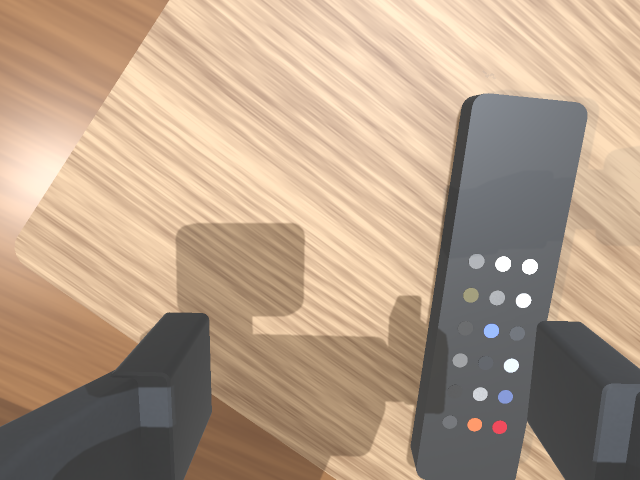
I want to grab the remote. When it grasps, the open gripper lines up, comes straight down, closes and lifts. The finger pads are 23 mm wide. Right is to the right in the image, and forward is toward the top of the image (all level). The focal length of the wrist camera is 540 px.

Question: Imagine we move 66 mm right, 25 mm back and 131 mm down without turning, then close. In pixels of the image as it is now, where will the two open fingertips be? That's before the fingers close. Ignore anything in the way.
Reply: [410, 296] and [567, 299]

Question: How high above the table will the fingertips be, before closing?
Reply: 8 mm

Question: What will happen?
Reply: It's held firmly, and lifts cleanly.
